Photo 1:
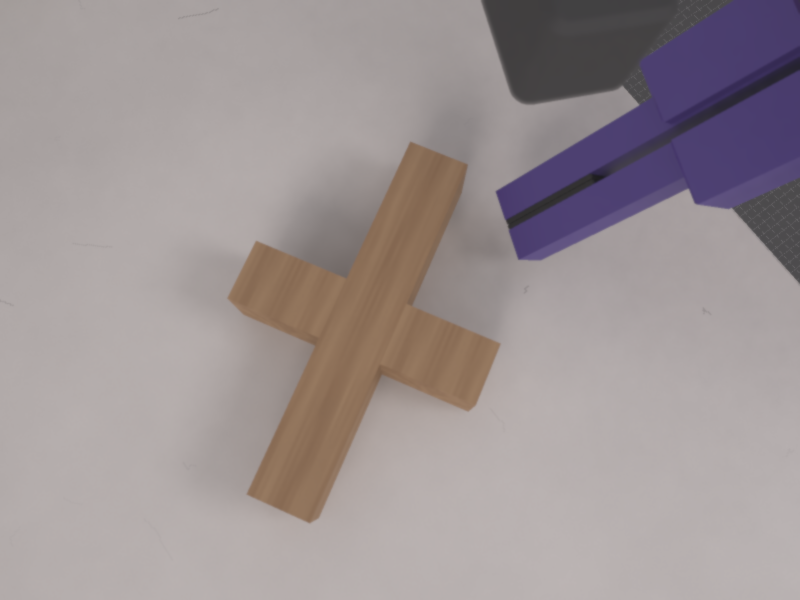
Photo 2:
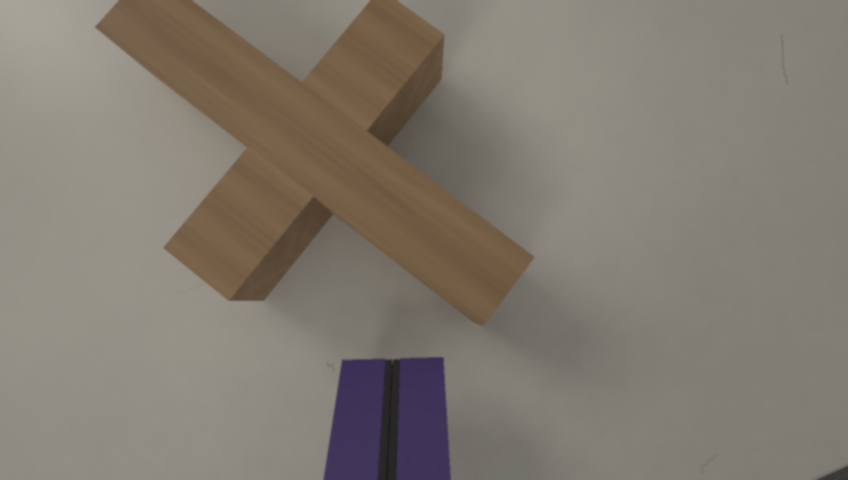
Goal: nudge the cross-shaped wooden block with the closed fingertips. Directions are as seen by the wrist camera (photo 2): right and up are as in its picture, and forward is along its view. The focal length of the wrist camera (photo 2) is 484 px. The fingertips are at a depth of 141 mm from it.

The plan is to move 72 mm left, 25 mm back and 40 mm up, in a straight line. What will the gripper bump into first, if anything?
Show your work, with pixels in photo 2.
Path of the gripper's tip: (394, 375) to (88, 240)
Height above the table: 17 mm to 47 mm
Nothing is in the way.
Answer: Nothing

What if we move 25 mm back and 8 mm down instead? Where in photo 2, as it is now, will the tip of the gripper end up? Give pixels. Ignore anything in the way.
(387, 437)

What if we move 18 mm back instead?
(390, 395)

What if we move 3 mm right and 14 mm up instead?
(404, 328)
